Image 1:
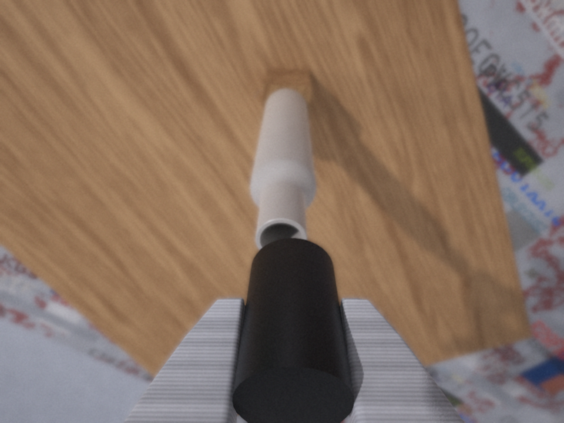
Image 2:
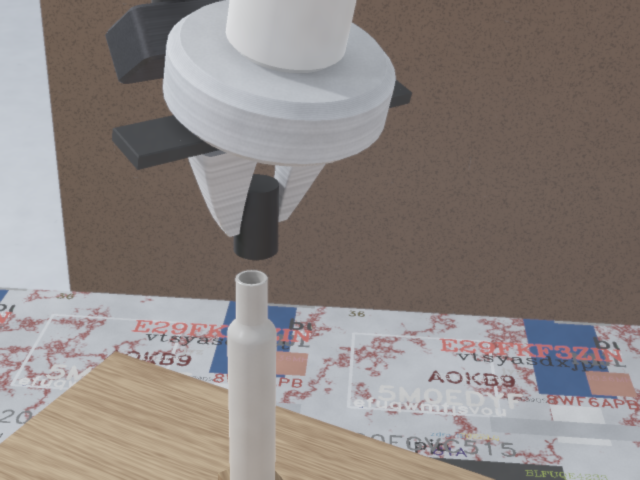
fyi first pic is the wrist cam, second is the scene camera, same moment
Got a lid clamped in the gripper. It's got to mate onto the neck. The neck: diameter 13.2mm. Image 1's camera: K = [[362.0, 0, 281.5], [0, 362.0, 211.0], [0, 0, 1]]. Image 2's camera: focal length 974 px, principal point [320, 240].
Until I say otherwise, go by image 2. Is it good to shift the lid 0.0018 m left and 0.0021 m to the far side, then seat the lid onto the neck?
No. That move goes the wrong way. Shift the lid 0.0018 m left and 0.0021 m to the near side. Then push it straight on.
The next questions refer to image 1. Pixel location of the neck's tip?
[281, 240]
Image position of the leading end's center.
[292, 270]
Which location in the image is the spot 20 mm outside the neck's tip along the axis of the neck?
[279, 299]
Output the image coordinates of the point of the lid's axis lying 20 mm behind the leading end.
[292, 347]
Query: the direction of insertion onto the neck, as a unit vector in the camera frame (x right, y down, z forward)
[0.02, -0.54, 0.84]
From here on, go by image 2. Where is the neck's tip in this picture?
[251, 277]
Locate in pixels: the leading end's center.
[255, 249]
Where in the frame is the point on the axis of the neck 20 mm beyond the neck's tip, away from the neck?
[251, 235]
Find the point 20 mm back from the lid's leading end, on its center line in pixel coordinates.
[255, 206]
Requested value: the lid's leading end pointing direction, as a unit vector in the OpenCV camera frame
[-0.03, 0.89, 0.46]
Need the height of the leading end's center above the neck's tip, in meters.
0.0120
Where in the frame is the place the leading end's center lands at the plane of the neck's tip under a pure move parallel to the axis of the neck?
[256, 275]
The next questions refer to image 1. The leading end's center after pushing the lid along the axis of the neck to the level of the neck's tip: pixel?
[292, 238]
